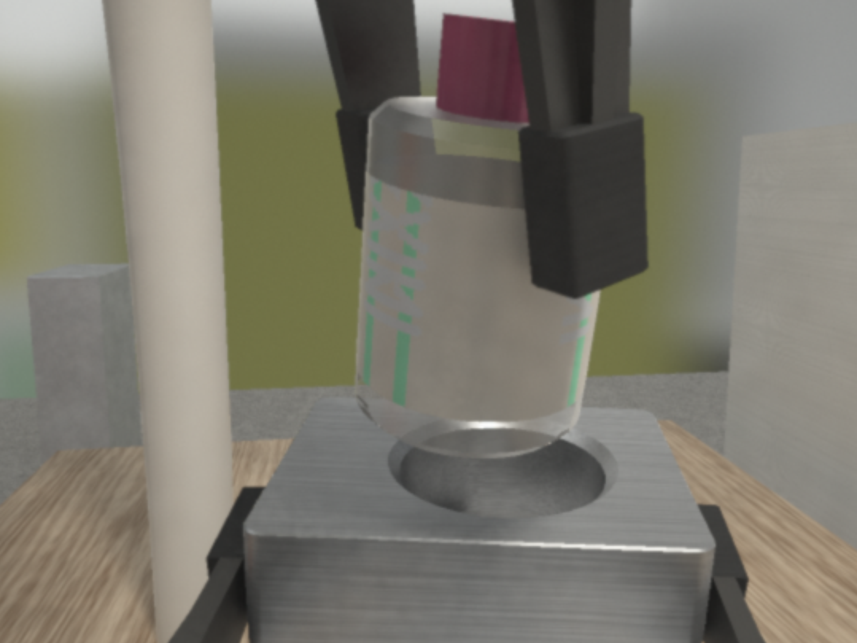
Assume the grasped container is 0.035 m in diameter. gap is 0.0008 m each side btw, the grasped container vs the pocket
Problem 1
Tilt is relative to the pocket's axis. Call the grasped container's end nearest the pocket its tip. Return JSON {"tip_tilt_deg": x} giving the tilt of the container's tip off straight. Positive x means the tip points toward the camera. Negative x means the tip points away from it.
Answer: {"tip_tilt_deg": -5}
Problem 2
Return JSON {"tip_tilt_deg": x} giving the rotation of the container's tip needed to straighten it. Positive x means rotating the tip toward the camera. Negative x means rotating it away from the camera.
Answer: {"tip_tilt_deg": 5}
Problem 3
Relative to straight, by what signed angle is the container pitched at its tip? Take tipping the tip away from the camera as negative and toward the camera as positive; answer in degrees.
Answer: -5°
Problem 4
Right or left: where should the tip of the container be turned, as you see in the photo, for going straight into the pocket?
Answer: right
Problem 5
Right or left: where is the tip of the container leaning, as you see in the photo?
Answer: left
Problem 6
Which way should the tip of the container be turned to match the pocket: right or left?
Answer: Right
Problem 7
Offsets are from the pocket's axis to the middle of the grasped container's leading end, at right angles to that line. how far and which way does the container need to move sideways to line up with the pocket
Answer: 6.4 mm right
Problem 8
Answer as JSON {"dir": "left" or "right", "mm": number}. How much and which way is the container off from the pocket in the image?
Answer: {"dir": "left", "mm": 6.4}
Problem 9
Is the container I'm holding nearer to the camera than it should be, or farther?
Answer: It's nearer than it should be.
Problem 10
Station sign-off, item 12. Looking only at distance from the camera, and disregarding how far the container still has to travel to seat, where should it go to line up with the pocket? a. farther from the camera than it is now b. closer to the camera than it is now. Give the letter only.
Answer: a
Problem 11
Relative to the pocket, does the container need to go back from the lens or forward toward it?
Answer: Back from the lens, 12.1 mm.
